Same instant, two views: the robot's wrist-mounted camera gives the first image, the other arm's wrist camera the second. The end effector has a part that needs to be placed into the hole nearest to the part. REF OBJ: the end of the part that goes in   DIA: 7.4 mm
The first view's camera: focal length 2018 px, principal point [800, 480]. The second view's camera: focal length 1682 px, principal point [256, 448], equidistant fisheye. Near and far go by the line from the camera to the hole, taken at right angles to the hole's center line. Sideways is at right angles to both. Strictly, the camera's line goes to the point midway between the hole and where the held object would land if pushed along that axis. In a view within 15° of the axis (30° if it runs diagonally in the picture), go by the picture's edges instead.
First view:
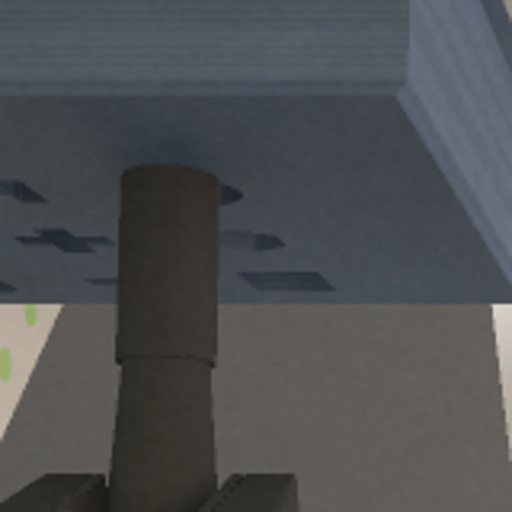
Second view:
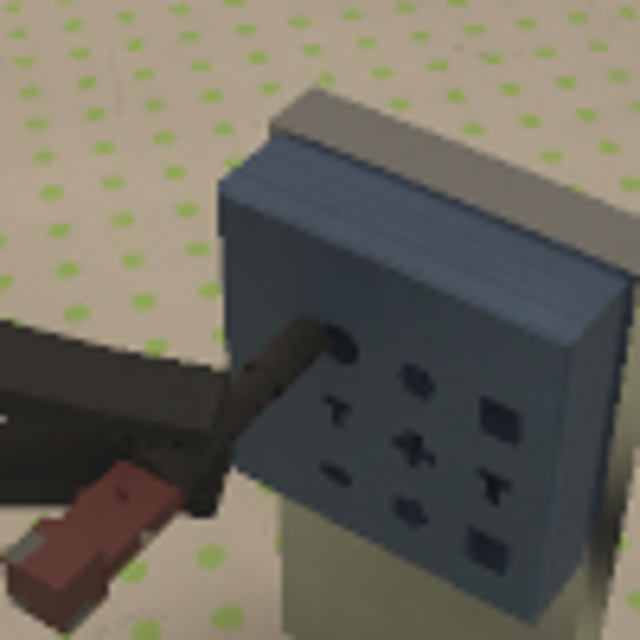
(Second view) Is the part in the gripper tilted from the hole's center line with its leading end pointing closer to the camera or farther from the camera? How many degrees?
1° farther
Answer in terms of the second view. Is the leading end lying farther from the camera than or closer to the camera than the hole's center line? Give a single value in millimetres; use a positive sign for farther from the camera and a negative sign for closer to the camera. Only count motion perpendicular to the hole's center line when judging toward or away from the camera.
3
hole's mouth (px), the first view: [190, 192]
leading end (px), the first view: [170, 177]
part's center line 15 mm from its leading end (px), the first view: [166, 367]
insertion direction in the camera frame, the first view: [0.00, -0.99, 0.13]
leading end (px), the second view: [312, 333]
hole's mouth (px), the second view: [337, 345]
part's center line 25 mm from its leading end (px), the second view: [221, 419]
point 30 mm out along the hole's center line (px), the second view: [227, 451]
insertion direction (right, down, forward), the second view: [0.60, -0.59, 0.55]
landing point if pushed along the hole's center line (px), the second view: [312, 333]
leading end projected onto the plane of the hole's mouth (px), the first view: [170, 174]
